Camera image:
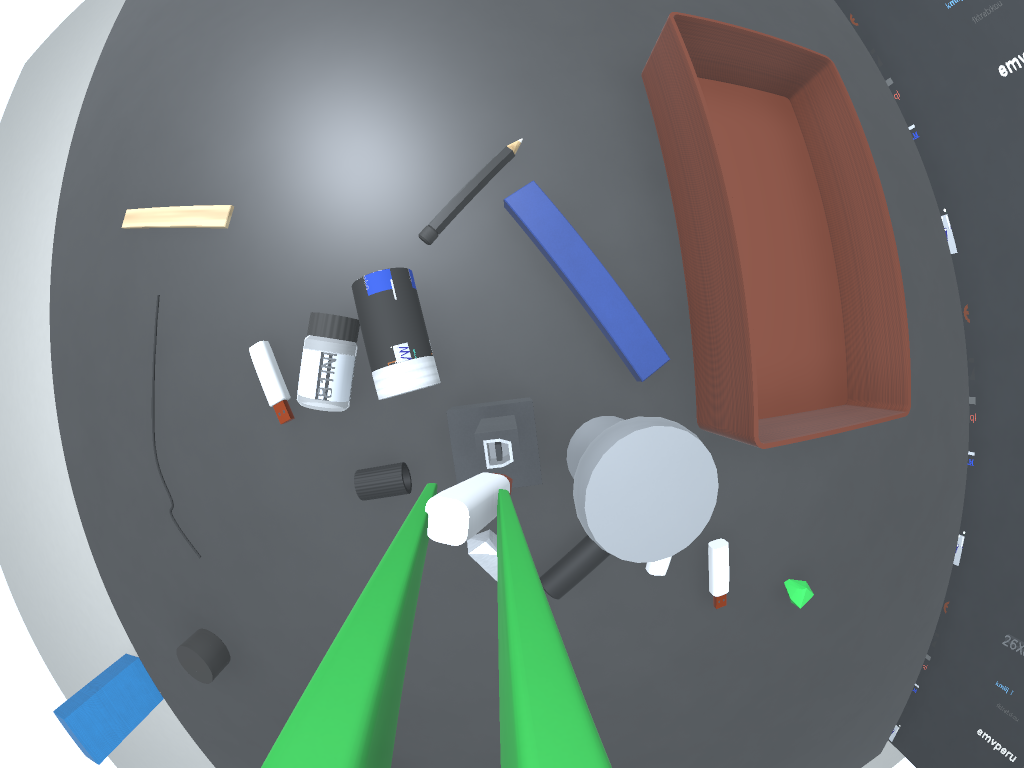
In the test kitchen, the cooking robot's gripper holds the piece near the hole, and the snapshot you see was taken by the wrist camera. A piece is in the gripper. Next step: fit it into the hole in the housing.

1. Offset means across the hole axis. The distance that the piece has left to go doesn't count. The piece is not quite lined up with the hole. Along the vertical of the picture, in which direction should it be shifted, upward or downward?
Upward
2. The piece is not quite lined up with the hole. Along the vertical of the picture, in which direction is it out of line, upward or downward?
Downward
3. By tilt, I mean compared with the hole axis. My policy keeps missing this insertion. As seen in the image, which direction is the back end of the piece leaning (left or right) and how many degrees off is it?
Left, 15.4 degrees
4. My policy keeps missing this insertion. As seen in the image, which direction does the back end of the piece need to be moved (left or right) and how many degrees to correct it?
Right, 15.4 degrees
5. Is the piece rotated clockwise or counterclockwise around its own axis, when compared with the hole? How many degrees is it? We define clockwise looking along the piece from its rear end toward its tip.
clockwise, 12.8°
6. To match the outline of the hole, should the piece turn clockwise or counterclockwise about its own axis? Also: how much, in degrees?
counterclockwise, 12.8°
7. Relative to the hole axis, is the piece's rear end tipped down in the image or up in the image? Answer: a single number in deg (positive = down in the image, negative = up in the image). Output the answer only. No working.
-5.3
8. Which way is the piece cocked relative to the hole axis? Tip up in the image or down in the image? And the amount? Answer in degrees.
down, 5.3°
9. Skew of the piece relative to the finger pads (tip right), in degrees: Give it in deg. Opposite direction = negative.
18.7
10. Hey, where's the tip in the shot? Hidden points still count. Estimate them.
[502, 485]
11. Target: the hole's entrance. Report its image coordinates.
[498, 453]
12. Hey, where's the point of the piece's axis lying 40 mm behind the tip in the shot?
[460, 512]
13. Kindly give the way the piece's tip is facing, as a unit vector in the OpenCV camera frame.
[0.25, 0.06, 0.97]
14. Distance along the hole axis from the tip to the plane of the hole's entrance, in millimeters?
Unclear when looking along the axis: roughly 0 to 13 mm. A side view would settle it.
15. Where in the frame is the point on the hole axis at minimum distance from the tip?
[498, 459]
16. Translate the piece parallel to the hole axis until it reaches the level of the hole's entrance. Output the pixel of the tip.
[502, 476]
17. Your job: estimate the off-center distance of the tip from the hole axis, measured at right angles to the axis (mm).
9.3 mm
